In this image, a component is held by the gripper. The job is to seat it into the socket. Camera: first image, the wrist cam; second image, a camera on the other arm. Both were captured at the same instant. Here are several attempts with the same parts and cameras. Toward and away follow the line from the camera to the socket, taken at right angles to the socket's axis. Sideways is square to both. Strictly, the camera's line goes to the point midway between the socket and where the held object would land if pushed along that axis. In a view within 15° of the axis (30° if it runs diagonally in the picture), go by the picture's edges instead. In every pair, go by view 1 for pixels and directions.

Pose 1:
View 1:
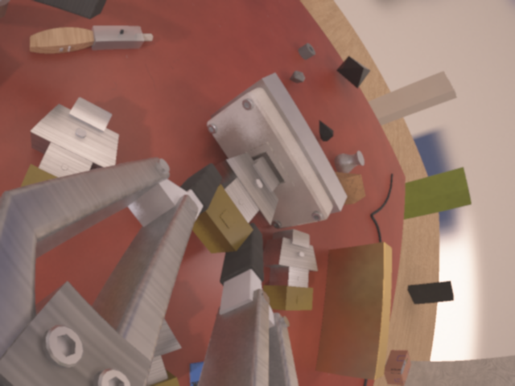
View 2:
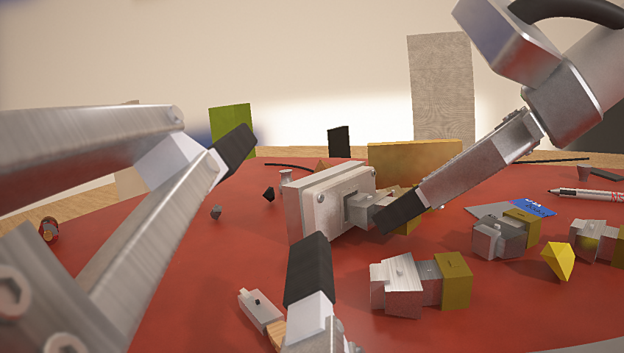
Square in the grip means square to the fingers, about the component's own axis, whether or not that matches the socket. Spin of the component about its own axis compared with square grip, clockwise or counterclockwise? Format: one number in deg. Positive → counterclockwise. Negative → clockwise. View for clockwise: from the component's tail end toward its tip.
0
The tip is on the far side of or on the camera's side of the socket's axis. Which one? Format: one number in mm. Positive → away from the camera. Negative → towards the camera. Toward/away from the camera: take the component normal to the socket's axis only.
0.0
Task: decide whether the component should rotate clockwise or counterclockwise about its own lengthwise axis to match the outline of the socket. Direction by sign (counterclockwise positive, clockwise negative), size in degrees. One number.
0

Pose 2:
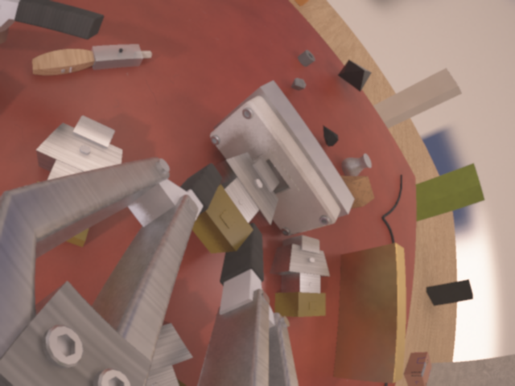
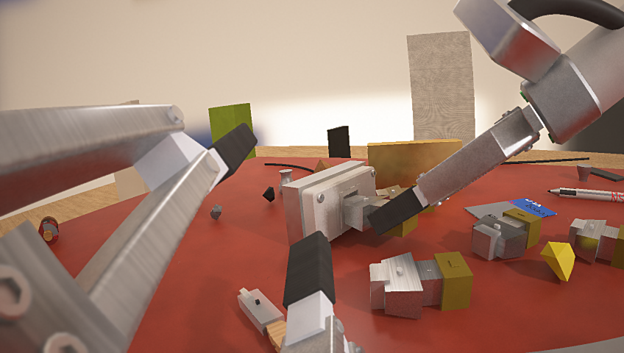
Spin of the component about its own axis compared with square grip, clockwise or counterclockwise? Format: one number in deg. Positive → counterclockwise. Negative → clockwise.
0
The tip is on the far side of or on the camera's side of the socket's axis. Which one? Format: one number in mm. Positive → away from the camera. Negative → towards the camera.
-1.4
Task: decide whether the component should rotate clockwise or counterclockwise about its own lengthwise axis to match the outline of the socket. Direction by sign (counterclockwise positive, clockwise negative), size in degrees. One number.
5

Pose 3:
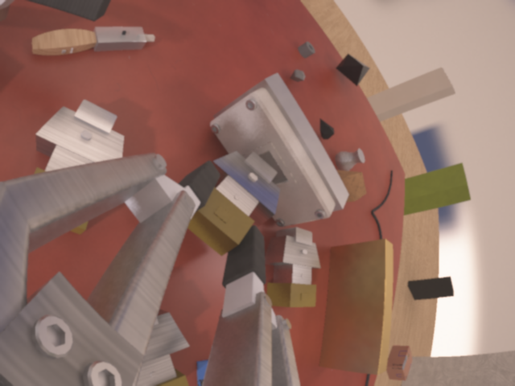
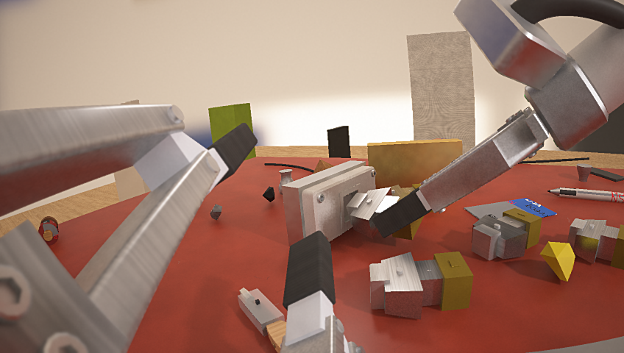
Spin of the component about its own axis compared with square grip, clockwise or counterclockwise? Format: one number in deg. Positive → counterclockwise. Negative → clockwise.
18
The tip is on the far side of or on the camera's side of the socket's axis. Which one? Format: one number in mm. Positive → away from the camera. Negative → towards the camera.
-1.1
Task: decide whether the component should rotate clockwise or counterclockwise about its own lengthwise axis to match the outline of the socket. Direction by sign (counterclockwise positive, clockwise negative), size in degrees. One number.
-18

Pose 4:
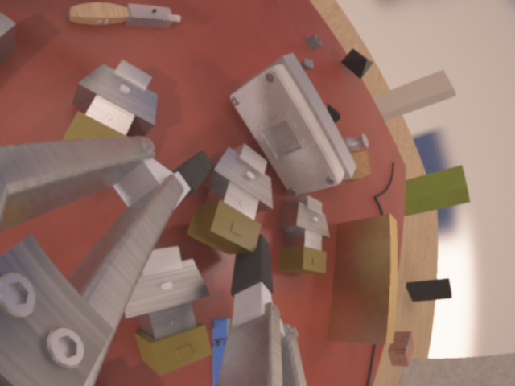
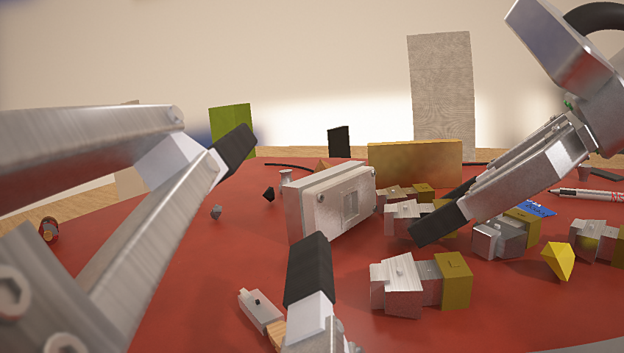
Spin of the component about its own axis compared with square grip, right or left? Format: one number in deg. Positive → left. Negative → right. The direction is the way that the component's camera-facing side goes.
-2
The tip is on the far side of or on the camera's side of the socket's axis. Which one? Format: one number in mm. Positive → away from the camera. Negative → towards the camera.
2.6
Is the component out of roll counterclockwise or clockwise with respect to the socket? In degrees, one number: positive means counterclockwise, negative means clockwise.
-1
